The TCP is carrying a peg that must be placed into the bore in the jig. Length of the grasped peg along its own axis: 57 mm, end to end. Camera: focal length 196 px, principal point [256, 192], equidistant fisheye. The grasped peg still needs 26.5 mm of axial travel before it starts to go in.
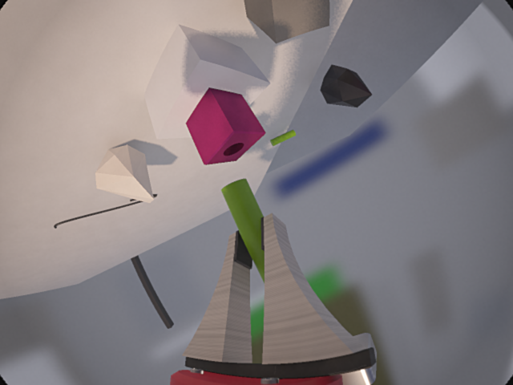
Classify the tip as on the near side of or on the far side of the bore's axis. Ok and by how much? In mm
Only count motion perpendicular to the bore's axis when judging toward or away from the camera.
19.0 mm to the near side

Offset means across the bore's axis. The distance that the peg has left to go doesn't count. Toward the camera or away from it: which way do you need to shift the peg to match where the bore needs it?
Away

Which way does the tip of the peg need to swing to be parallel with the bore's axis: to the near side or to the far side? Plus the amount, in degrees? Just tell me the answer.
1° to the far side

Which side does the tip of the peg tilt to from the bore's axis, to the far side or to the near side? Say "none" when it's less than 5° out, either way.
none

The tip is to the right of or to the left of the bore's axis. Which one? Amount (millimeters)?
9.8 mm left

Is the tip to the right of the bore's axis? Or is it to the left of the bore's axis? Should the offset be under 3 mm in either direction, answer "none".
Left

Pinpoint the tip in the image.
[233, 184]

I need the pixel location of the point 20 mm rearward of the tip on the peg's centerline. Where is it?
[248, 218]

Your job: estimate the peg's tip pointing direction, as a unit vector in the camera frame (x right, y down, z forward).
[-0.42, -0.90, 0.12]

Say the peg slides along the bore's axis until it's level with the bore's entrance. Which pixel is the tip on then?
[214, 145]

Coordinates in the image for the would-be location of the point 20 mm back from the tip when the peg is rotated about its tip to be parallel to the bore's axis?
[250, 217]
